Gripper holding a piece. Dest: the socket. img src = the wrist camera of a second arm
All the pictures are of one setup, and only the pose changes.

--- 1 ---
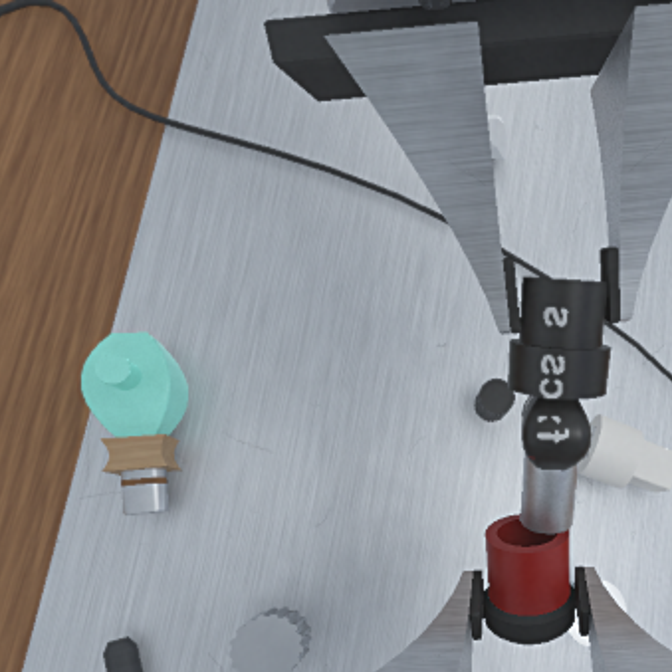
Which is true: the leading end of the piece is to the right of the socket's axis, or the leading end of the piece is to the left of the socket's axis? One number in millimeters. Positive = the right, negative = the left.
4.5

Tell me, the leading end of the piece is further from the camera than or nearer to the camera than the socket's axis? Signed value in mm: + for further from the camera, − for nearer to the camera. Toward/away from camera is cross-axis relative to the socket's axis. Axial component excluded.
3.0

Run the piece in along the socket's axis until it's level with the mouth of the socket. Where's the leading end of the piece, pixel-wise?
(546, 525)

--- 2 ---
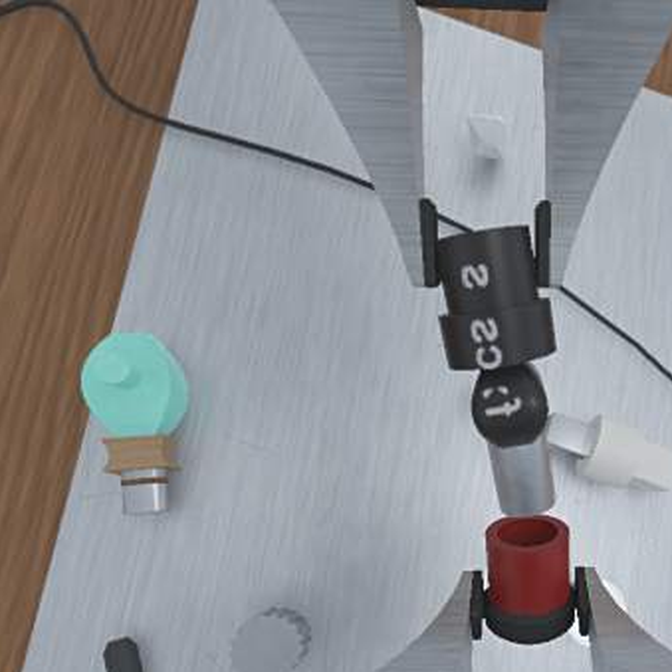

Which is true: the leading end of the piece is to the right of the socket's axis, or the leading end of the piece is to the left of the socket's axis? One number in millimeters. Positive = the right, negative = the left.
0.3

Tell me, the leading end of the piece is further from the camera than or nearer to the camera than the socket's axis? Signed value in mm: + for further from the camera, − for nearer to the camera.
-5.1

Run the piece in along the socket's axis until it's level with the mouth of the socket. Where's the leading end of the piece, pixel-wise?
(529, 542)

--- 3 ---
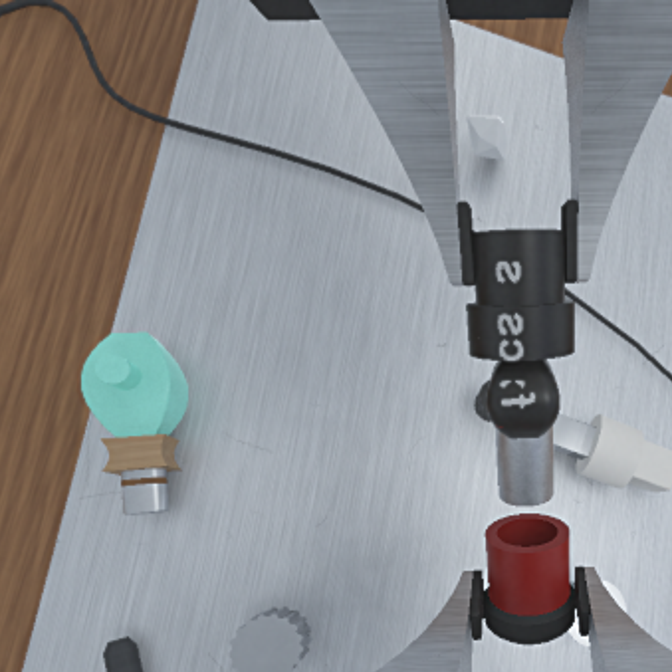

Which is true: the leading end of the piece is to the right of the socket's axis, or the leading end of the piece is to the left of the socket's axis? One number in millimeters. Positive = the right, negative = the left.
0.0

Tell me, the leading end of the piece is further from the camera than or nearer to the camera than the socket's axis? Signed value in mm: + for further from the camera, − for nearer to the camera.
0.0

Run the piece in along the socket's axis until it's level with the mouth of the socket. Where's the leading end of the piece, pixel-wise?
(527, 531)
